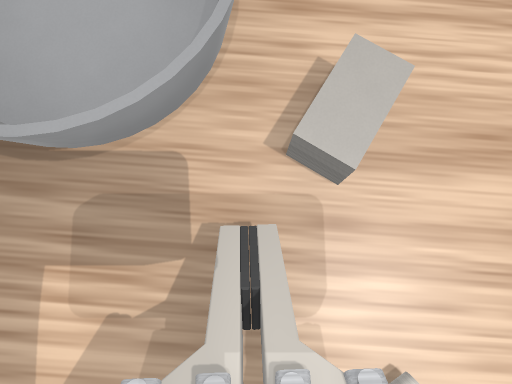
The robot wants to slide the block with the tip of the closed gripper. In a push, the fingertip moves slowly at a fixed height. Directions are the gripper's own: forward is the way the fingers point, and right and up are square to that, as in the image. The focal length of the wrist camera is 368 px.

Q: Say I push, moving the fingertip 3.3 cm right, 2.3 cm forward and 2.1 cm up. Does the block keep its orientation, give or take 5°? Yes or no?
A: No

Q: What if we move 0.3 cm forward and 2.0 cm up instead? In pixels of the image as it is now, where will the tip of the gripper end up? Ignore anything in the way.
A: [247, 191]

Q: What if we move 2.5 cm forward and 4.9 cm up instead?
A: [241, 64]

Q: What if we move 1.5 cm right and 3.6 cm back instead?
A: [313, 353]

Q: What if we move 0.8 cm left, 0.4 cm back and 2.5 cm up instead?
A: [216, 193]
